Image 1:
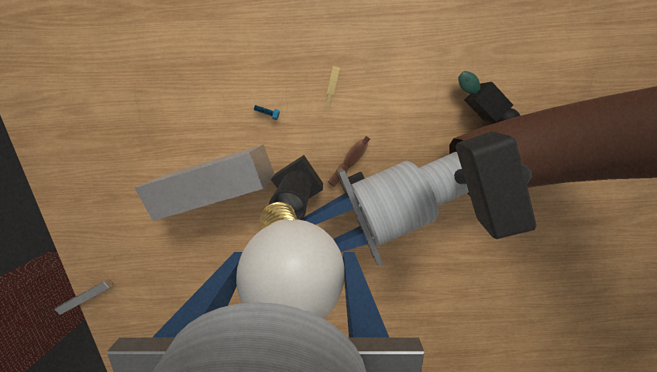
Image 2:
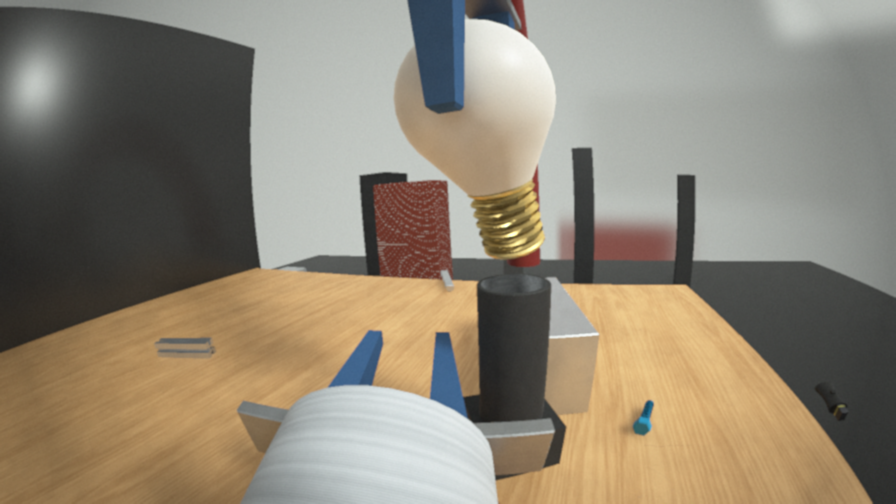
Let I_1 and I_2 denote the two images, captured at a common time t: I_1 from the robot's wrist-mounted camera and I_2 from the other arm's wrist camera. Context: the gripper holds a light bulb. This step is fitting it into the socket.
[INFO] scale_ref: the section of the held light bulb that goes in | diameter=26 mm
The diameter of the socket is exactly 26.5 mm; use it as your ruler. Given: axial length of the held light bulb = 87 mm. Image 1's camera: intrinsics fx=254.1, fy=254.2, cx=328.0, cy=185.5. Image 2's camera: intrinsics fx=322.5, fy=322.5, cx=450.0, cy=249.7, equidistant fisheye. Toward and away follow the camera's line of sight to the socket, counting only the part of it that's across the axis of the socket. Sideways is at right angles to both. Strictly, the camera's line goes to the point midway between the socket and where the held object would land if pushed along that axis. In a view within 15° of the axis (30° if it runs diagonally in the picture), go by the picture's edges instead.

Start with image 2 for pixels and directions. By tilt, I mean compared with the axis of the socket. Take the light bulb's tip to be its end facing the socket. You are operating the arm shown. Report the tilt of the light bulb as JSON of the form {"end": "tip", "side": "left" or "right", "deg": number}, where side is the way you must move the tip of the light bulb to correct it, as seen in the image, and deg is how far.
{"end": "tip", "side": "left", "deg": 11}

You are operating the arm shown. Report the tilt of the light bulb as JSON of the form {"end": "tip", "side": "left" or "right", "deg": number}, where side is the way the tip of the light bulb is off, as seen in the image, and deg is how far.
{"end": "tip", "side": "right", "deg": 11}

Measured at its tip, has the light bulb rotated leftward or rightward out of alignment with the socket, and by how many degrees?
Rightward, 11°

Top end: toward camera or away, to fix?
away

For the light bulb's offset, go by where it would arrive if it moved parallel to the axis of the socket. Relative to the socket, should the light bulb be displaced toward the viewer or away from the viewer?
Toward the viewer

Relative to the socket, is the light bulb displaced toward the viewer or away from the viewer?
Away from the viewer
